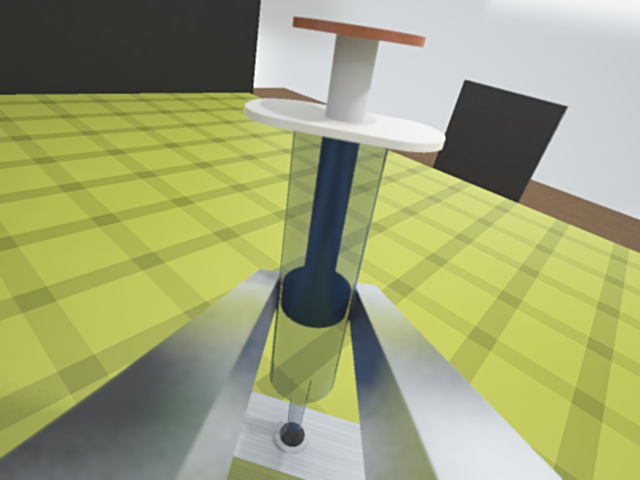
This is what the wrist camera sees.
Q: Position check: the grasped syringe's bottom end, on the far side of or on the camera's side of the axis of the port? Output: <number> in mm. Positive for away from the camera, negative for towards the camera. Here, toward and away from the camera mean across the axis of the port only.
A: 1.4
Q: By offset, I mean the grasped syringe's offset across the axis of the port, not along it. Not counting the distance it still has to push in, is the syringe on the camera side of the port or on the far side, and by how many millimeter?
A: On the far side, 1.4 mm.
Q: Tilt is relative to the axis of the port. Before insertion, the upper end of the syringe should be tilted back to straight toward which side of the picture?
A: Right
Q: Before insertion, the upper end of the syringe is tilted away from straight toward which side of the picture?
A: Left
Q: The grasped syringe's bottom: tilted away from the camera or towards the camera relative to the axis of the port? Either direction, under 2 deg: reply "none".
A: none
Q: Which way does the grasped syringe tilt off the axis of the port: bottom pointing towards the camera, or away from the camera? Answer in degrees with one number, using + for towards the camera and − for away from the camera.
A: 1.3
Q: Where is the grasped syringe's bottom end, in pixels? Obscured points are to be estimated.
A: (294, 425)
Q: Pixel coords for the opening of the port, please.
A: (292, 434)
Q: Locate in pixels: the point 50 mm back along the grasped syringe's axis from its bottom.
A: (314, 303)
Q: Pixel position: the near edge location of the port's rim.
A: (289, 446)
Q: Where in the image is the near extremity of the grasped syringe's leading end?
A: (292, 431)
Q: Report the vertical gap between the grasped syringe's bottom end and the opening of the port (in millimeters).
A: 2.6 mm
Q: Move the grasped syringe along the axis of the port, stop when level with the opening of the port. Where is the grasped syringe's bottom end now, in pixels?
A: (293, 429)
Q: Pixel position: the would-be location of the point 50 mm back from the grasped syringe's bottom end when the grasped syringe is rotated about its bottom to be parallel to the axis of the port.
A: (323, 309)
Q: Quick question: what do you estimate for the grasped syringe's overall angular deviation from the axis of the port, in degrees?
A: 3.3 deg
